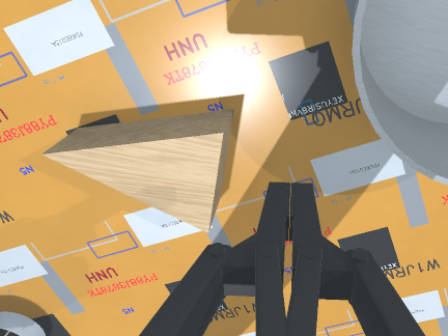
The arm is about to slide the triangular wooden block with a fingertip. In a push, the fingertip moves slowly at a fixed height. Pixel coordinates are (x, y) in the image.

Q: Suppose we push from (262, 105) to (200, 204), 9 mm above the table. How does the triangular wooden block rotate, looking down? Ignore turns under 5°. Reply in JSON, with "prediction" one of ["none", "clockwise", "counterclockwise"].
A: {"prediction": "clockwise"}

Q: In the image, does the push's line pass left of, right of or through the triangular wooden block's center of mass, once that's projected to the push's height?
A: Right of it

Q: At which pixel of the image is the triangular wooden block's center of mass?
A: (168, 160)

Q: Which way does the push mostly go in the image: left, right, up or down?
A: down
